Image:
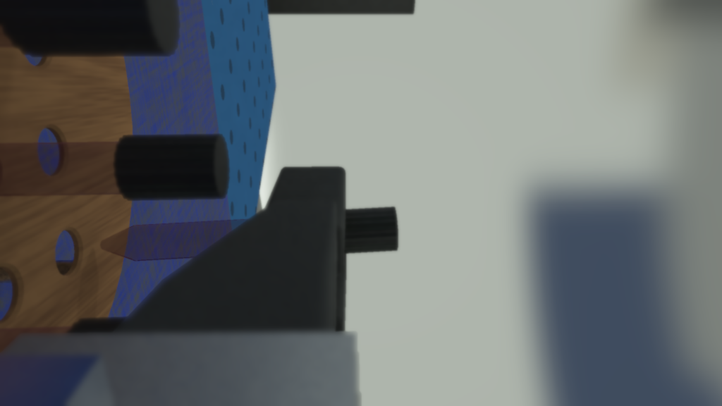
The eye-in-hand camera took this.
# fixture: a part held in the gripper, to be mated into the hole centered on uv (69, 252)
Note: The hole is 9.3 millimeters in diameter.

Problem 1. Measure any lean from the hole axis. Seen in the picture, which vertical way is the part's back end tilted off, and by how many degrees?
Up, 1.9°
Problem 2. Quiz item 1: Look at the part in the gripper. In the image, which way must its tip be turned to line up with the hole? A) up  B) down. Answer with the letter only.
A
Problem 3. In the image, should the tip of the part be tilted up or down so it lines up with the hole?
up
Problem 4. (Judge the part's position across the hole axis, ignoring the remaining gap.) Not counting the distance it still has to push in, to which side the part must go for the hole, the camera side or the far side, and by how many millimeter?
To the camera side, 9.7 mm.
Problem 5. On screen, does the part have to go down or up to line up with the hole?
Down
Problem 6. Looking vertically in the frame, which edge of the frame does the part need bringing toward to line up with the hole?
The bottom edge
